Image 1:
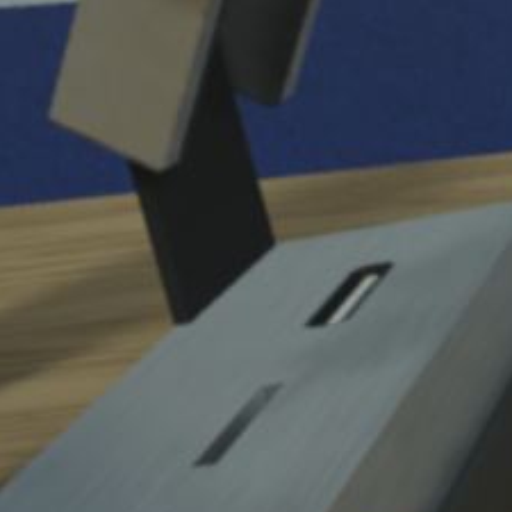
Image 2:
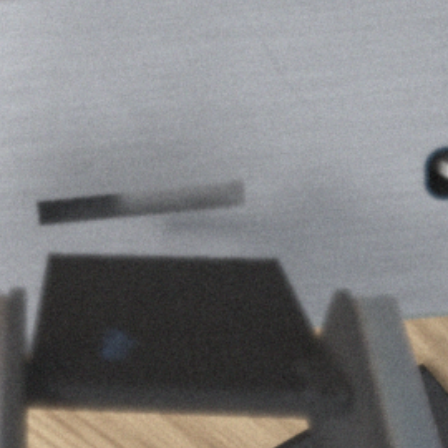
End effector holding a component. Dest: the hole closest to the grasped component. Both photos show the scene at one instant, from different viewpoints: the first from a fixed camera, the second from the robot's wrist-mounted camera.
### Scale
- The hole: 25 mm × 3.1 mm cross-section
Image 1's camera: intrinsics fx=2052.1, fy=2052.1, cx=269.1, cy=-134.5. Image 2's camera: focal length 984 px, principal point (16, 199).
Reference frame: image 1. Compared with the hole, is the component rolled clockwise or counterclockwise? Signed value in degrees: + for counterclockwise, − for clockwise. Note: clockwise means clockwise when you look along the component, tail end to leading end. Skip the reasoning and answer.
-6.2
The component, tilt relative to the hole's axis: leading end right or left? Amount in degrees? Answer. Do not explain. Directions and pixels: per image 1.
right, 1.0°
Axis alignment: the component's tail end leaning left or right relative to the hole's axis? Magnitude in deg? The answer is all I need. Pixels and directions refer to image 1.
left, 1.0°
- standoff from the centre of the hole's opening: 15.9 mm
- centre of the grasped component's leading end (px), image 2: (161, 264)
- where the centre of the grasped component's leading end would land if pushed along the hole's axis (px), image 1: (262, 417)
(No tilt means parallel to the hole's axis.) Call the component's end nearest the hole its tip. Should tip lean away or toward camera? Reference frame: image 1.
toward
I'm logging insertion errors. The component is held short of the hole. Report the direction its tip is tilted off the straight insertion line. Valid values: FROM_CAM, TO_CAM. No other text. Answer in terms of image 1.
FROM_CAM
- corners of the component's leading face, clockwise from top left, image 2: (48, 252), (277, 257), (276, 276), (48, 271)
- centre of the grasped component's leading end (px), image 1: (227, 284)
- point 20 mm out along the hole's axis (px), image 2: (156, 254)
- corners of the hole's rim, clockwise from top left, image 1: (261, 385), (285, 382), (216, 464), (190, 467)
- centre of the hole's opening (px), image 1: (240, 423)
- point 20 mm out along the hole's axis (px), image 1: (195, 255)
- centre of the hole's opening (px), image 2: (140, 203)
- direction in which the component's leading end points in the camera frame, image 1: [0.26, 0.96, 0.09]
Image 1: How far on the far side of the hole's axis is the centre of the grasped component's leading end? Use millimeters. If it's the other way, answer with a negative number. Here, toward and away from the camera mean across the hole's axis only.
-0.4
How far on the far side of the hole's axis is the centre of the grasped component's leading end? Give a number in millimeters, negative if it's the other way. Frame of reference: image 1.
-0.4
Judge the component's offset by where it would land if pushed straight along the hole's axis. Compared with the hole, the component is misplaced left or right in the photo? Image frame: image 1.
Right
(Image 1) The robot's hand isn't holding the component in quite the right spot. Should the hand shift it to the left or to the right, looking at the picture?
It should shift it to the left.
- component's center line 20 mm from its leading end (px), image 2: (173, 339)
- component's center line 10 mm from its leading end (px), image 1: (204, 201)
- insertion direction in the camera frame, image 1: [0.25, 0.97, 0.04]
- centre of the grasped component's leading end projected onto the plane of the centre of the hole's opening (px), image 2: (148, 223)
